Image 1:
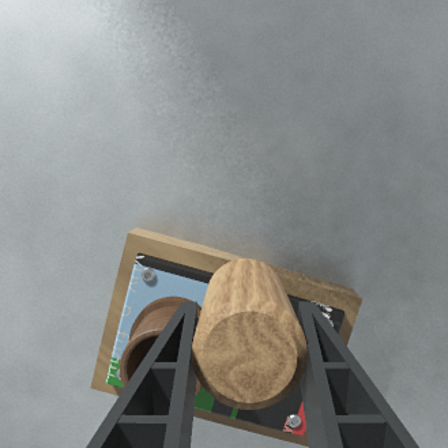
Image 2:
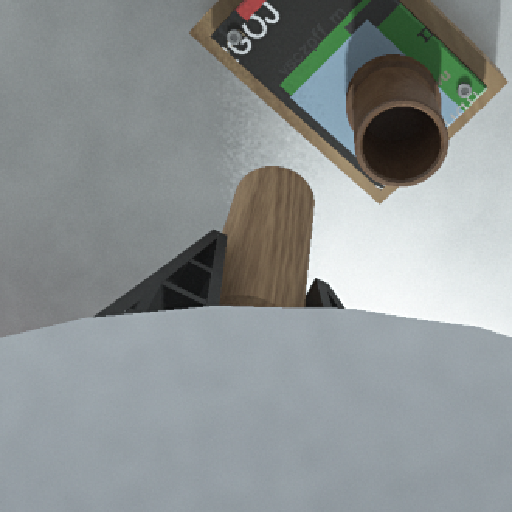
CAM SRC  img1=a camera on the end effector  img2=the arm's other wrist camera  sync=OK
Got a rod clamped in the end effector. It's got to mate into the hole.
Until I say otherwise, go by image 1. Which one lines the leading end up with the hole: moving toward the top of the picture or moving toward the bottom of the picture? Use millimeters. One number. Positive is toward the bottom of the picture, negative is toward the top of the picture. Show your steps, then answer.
Leading end at [245, 296], hole at [161, 371]
Gap along the axis ≈ 11.8 mm
Pushed straight in, it lands at [244, 287]
Its miss has a component of 83.3 px toward the top of the picture
Scale that way ≈ 3.46 px/mm
Offset = 83.3 / 3.46 = 24.1 mm
So: 24.1

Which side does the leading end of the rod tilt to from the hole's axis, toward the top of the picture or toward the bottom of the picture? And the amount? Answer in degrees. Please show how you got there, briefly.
Leading end at [245, 296]
50 mm back along its center line: [248, 342]
If it were straight, that would be at [248, 346]
The difference has a component of 4.7 px toward the top of the picture
At about 5.19 px/mm, that's 4.7 / 5.19 = 0.9 mm
Its rear end leans asin(0.9 / 50) = 1° that way, so its leading end points toward the bottom of the picture
So: Down, 1 deg
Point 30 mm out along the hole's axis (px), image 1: [148, 407]
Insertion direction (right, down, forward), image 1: [0.00, -0.26, 0.97]
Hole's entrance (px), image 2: [401, 144]
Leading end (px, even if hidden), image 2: [275, 198]
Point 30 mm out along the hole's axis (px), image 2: [412, 192]
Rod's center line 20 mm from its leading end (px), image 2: [267, 237]
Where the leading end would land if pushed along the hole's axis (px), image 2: [278, 180]

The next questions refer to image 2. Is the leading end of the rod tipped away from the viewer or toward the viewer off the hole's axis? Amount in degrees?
Toward, 1 deg

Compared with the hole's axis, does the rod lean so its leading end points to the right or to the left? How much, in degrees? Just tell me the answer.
Right, 1 deg
